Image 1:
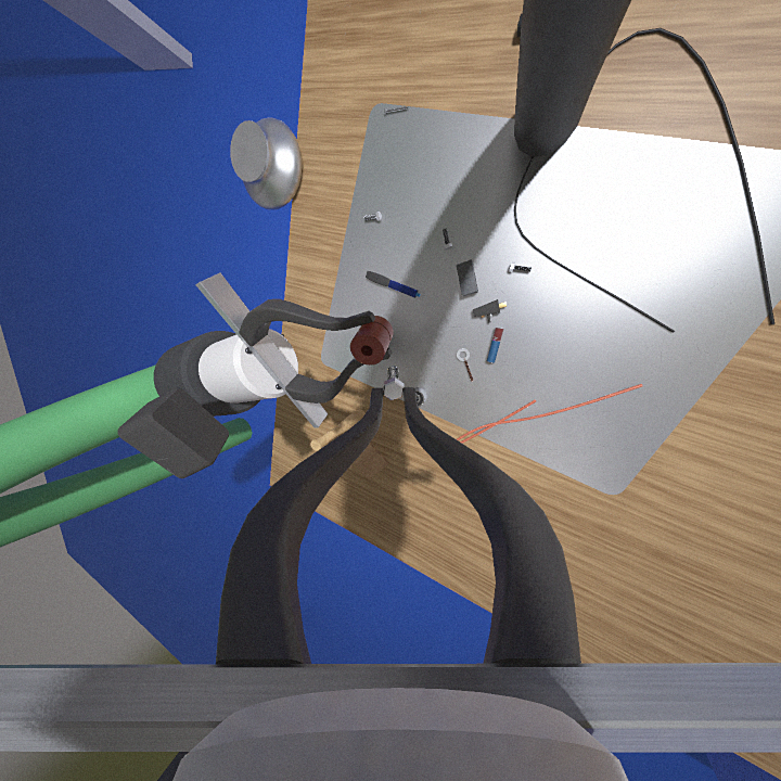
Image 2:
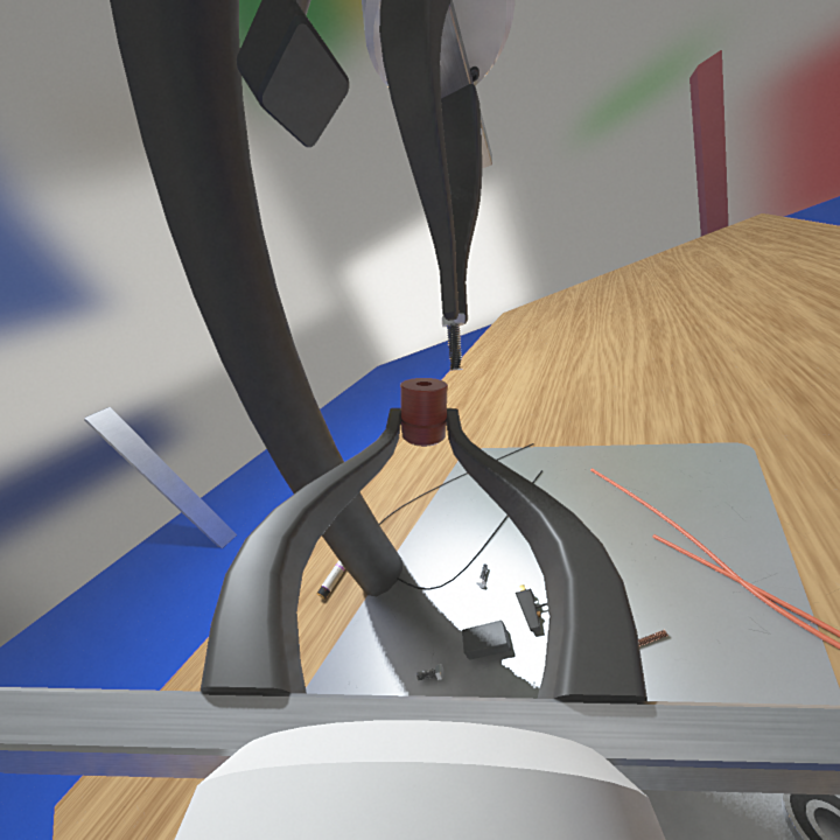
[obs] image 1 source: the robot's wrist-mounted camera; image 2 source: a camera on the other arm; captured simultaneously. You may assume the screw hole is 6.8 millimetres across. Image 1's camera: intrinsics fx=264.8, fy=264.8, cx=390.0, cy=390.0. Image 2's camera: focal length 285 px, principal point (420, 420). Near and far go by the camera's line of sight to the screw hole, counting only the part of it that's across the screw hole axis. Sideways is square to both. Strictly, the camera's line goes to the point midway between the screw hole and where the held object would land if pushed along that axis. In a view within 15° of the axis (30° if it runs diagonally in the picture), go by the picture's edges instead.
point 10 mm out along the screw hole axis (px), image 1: (361, 361)
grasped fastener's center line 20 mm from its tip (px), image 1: (393, 388)
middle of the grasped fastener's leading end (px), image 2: (456, 370)
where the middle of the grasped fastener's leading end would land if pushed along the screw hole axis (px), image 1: (394, 366)
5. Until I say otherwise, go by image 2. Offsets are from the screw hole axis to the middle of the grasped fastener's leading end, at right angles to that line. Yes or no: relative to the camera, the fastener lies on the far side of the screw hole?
Yes
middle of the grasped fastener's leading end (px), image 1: (393, 370)
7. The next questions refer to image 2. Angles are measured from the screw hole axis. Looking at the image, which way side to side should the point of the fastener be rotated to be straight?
Left
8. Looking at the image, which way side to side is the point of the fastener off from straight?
Right
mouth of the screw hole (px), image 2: (424, 383)
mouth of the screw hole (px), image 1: (366, 350)
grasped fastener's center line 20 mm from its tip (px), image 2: (453, 322)
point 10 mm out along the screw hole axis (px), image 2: (424, 359)
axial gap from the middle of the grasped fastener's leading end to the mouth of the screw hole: 3.2 mm
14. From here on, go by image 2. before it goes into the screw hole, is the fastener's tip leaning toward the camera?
yes
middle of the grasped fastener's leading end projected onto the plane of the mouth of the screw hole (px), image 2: (455, 377)
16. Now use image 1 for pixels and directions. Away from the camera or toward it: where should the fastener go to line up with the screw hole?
Toward it
